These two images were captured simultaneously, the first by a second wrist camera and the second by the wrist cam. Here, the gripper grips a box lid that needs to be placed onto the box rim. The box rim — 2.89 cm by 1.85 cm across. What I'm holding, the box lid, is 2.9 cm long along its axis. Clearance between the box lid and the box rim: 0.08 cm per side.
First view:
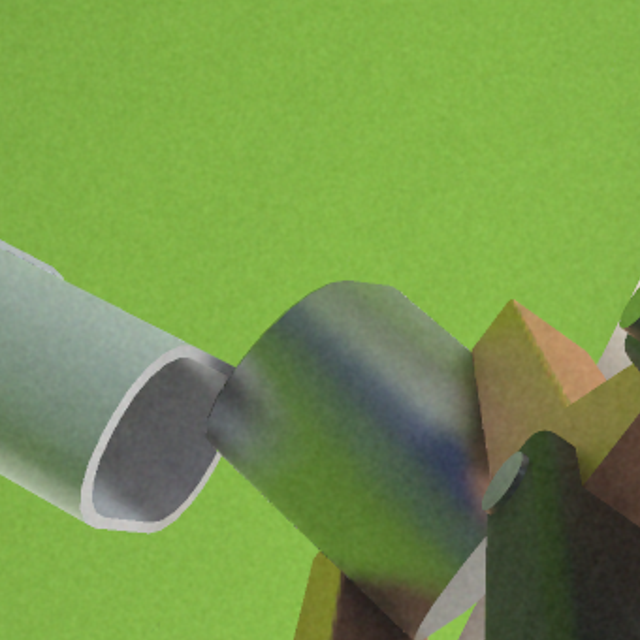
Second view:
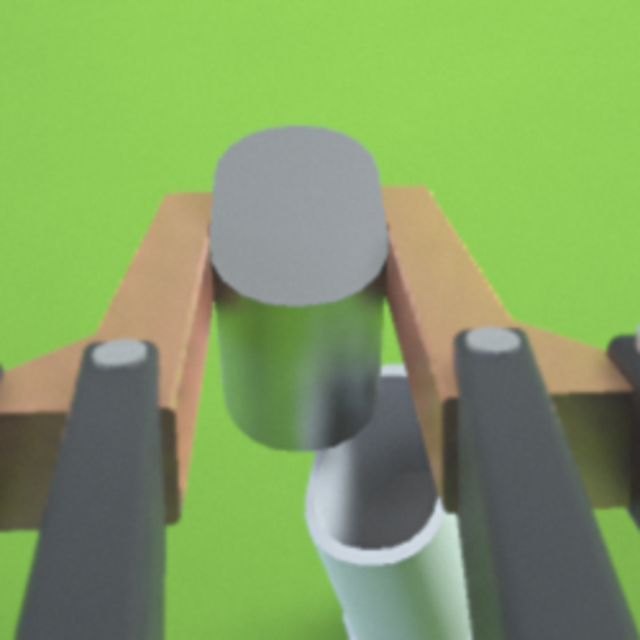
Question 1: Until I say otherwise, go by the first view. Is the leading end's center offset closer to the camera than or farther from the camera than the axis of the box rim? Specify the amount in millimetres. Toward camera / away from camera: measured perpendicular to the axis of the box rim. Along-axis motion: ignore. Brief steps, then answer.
The first view: leading end at [308, 362], box rim at [170, 442]
The second view: leading end at [300, 350], box rim at [381, 455]
Let g be the gap along the axis, d the offset away from the first view's camera, and s the offset downward in the first view
s ≈ -13.6 mm
In the first view it looks 8.7 mm out along the axis: 0.92 g + 0.38 d + 0.02 s = 8.7
In the second view it looks 17.0 mm out along the axis: 0.6 g + 0.72 d - 0.35 s = 17.0
Solving: g = 4.2 mm, d = 13.5 mm
So: farther, 13.5 mm
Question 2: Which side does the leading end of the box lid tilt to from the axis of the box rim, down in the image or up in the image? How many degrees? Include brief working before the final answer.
Leading end at [308, 362]
20 mm back along its center line: [444, 483]
If it were straight, that would be at [470, 442]
The difference has a component of 48.9 px down in the image
At about 9.74 px/mm, that's 48.9 / 9.74 = 5.0 mm
Its back end leans asin(5.0 / 20) = 14° that way, so its leading end points up in the image
So: up, 14 degrees
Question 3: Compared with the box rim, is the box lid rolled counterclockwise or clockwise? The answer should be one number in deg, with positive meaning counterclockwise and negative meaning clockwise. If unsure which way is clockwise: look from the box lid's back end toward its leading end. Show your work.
Across its leading end, its midline runs from [250, 441] to [368, 281]
Matched to the box rim, that would run from [240, 441] to [375, 284]
So it's rolled about 14° counterclockwise
So: +14
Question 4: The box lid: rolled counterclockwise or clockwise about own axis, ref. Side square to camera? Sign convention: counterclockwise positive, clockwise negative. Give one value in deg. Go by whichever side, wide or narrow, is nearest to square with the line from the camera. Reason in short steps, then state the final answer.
Across its leading end, its midline runs from [250, 441] to [368, 281]
Square to the camera, that would run from [238, 440] to [377, 286]
So it's rolled about 17° counterclockwise
So: +17
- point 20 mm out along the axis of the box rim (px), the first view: [346, 537]
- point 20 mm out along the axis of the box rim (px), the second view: [346, 353]
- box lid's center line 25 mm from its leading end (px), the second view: [297, 227]
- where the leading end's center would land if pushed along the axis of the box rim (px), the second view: [307, 368]
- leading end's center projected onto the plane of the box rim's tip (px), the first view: [276, 346]
